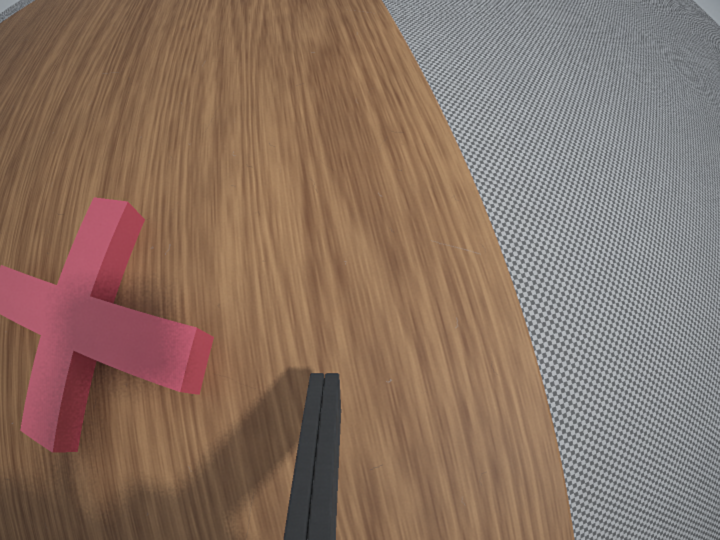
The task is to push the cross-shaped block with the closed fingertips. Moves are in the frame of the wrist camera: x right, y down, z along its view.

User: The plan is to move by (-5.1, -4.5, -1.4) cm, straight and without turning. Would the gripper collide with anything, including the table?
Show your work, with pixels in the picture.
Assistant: Path of the gripper's tip: (326, 391) to (145, 241)
Height above the table: 1.1 cm to 4.1 cm
Nothing is in the way.
Answer: No.
